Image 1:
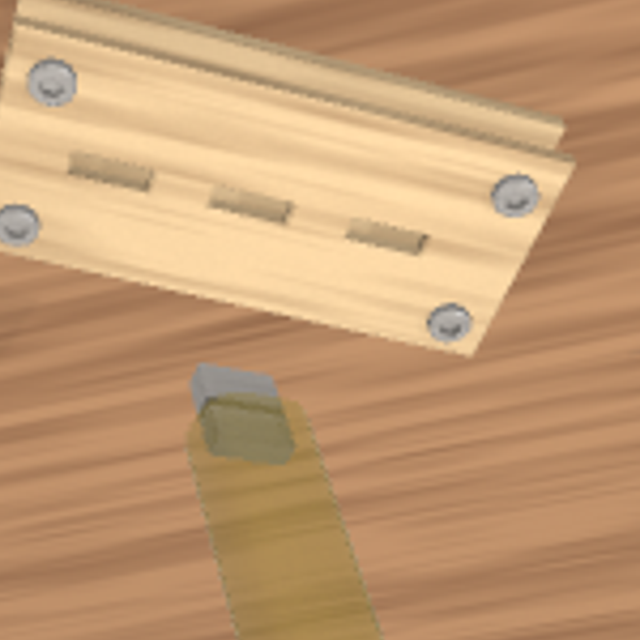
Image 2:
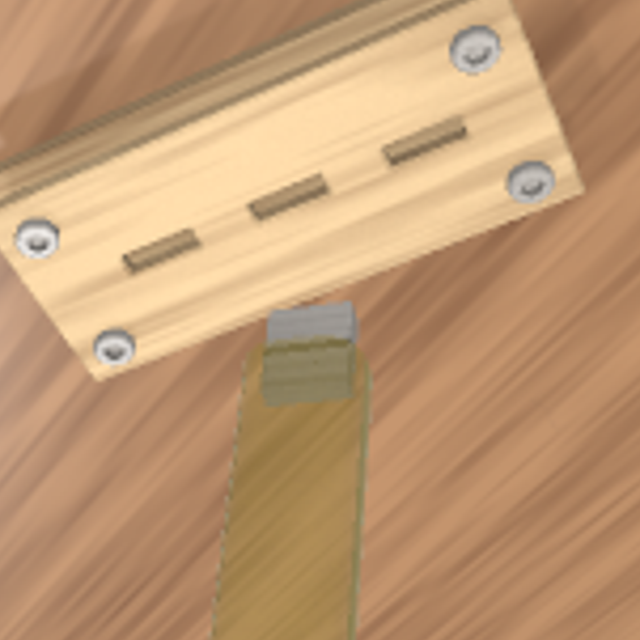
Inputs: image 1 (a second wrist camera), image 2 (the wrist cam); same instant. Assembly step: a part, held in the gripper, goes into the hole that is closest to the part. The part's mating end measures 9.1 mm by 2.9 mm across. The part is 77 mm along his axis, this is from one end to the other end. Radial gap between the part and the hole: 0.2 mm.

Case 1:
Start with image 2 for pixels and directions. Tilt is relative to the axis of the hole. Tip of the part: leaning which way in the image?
Right
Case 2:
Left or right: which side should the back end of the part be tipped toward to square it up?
Right
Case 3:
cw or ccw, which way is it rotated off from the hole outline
cw
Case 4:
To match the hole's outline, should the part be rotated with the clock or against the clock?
against
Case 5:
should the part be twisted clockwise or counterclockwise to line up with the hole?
counterclockwise
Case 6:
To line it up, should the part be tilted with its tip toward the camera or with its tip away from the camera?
Tilt it 4° with its tip away from the camera.
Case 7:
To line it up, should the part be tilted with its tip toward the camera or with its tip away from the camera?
Tilt it 4° with its tip away from the camera.
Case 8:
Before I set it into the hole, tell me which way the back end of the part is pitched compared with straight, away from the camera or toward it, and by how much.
Away from the camera by 4°
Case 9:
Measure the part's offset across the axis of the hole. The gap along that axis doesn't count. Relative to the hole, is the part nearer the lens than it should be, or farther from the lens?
Nearer
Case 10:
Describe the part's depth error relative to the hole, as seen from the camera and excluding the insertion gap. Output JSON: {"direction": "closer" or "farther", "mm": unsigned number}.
{"direction": "closer", "mm": 4.4}
